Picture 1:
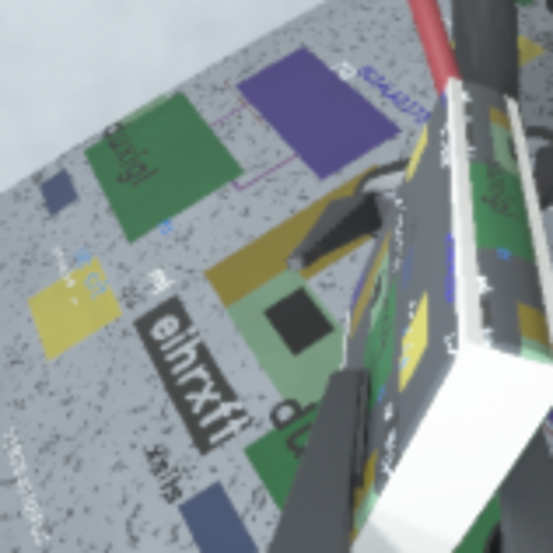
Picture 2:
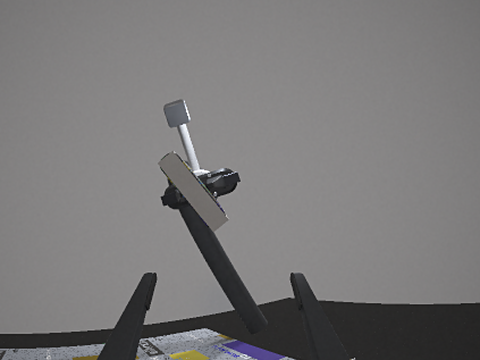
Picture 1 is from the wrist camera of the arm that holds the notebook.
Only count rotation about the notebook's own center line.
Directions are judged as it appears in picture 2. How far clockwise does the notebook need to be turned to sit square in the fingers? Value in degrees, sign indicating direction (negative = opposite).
21
